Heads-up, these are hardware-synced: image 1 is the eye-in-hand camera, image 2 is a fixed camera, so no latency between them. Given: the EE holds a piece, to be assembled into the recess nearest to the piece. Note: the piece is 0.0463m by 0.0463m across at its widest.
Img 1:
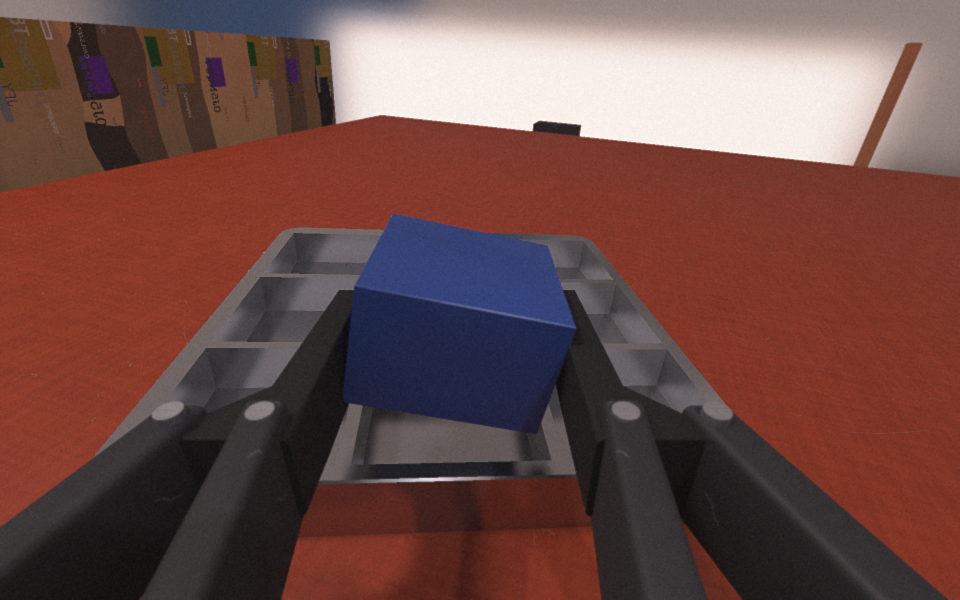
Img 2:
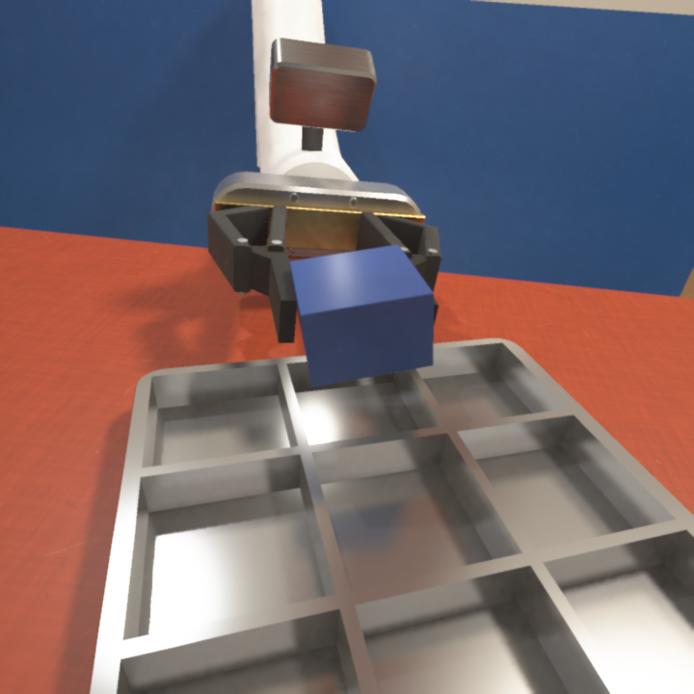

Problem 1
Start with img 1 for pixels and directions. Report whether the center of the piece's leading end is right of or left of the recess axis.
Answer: Left
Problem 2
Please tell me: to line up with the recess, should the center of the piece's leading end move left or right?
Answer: Right
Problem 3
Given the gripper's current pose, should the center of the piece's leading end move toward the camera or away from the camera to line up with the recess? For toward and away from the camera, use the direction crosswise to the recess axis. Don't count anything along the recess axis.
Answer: Away
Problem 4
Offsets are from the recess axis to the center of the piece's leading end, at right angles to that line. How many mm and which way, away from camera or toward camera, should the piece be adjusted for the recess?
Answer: 8 mm away from the camera.
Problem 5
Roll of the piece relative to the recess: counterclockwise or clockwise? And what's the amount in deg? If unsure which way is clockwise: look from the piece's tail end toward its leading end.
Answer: Clockwise, 5°
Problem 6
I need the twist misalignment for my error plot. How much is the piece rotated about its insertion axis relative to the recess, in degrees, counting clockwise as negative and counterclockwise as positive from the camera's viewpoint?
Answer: -5°
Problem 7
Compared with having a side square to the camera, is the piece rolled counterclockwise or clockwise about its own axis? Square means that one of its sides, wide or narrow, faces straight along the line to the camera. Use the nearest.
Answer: Counterclockwise
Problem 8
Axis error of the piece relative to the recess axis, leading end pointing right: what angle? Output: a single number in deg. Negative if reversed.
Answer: -9
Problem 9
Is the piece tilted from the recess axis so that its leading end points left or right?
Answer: Left
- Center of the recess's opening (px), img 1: (450, 396)
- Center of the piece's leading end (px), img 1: (447, 361)
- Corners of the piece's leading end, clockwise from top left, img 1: (380, 305), (521, 332), (536, 435), (342, 403)
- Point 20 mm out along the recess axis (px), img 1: (452, 343)
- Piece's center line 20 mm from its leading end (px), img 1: (461, 299)
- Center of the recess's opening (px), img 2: (359, 392)
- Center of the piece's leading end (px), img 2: (361, 344)
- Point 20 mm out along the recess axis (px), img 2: (362, 352)
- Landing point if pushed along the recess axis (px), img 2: (357, 381)
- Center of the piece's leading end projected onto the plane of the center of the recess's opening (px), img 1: (445, 413)
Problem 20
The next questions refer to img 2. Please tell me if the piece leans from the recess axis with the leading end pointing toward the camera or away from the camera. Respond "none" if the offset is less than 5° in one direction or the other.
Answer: none
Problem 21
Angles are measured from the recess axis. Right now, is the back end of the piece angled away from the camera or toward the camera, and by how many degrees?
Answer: Toward the camera, 2 degrees
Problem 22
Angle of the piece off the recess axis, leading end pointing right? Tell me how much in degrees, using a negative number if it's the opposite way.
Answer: 9
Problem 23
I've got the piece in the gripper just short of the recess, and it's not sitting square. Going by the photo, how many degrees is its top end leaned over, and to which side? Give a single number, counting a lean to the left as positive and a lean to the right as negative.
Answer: 9°
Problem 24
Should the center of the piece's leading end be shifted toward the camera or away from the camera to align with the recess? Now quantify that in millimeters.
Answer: Toward, 8 mm
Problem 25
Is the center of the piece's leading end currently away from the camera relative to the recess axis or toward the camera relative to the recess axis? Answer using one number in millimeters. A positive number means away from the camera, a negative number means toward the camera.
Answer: 8
